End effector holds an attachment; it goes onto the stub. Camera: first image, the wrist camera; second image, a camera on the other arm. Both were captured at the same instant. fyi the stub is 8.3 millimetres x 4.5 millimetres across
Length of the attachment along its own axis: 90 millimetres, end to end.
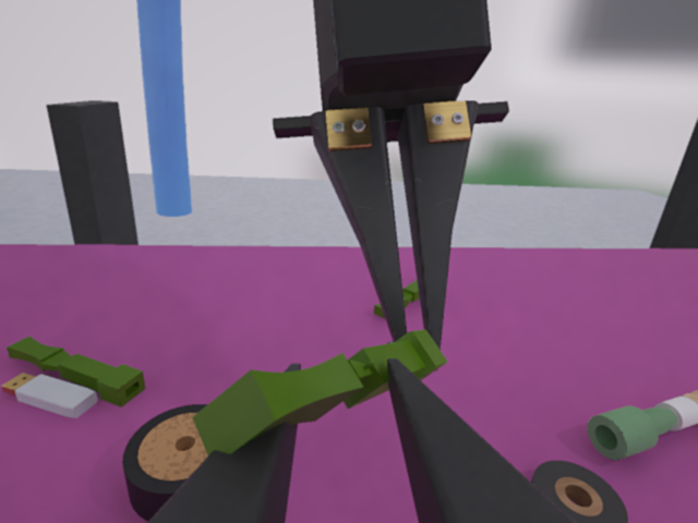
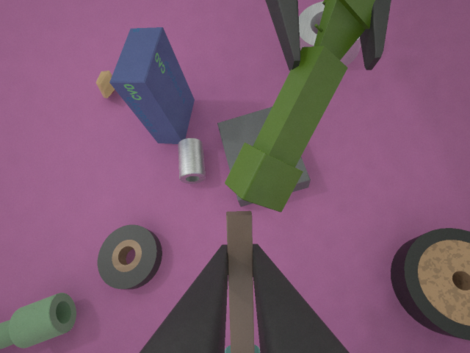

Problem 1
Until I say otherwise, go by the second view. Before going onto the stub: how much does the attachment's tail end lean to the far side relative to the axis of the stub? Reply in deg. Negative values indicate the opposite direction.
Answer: 1
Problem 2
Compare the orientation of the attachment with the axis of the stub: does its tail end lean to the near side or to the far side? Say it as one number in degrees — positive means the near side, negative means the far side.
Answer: -1
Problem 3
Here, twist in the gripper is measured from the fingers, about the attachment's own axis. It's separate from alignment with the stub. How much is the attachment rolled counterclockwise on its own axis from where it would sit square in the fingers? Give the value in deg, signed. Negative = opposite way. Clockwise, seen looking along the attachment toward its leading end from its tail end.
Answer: 32
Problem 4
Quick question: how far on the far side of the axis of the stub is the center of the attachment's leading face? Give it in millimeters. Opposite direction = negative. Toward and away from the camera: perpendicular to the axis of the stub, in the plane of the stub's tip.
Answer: 0
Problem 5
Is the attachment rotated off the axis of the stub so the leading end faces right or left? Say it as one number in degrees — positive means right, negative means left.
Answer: -28
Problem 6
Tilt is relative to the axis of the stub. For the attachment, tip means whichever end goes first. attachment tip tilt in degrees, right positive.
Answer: -28
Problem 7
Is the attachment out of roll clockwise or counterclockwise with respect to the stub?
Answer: counterclockwise
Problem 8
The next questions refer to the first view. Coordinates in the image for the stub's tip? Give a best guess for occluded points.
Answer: (427, 356)
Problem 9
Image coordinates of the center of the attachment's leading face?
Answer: (416, 358)
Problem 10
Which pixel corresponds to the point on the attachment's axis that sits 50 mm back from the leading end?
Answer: (351, 379)
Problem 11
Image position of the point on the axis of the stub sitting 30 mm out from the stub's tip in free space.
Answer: (448, 361)
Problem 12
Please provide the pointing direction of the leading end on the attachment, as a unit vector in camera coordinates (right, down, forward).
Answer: [0.45, 0.11, 0.89]
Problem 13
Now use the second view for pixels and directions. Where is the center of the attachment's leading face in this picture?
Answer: (252, 197)
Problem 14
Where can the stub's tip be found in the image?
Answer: (238, 213)
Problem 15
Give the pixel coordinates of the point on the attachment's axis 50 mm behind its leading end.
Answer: (328, 51)
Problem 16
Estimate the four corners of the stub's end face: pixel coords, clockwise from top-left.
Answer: (226, 211), (251, 210), (252, 214), (226, 215)
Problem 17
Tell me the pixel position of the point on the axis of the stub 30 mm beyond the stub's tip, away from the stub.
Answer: (236, 119)
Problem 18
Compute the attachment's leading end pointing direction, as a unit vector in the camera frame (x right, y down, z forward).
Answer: [-0.44, 0.89, 0.15]
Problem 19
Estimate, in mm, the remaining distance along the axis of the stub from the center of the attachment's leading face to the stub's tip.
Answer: 5 mm
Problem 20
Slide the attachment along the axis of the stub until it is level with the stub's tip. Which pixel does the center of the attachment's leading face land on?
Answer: (252, 212)
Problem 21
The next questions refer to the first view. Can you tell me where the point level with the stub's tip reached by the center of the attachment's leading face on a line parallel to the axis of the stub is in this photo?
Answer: (414, 358)
